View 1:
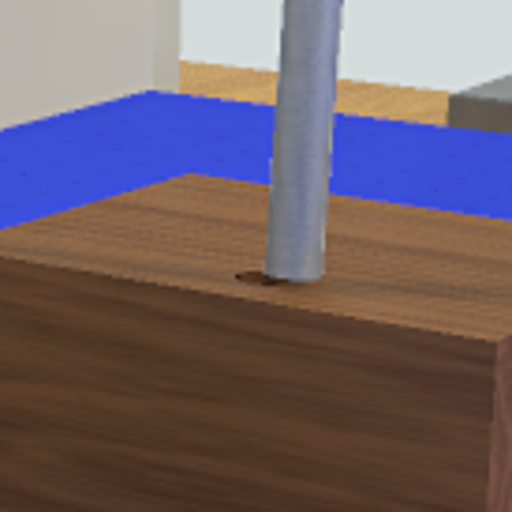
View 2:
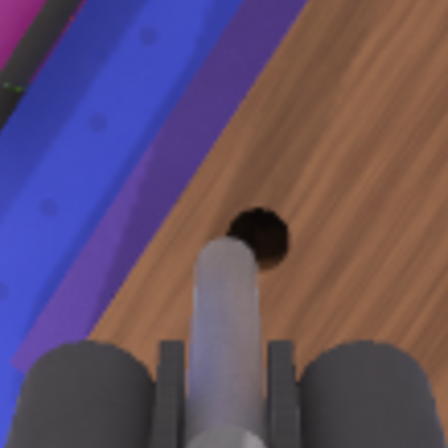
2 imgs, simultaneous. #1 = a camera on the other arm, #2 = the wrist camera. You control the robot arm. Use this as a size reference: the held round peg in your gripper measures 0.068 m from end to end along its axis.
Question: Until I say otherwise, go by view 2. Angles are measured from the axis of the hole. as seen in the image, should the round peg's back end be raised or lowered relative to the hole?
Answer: it should be raised.
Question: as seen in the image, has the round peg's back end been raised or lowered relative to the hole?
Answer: it's been lowered.
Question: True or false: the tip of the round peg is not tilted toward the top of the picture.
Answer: False
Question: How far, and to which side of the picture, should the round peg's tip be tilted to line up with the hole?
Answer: 4.2° to the right
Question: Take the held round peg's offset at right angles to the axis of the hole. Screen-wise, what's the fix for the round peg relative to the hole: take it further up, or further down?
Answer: Take it further up on the screen.
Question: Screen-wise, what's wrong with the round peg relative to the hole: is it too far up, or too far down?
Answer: It's too far down on the screen.
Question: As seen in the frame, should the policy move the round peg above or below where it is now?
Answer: Above
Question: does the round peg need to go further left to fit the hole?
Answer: no
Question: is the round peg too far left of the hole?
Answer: yes
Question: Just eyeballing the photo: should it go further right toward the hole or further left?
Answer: It should go further right.
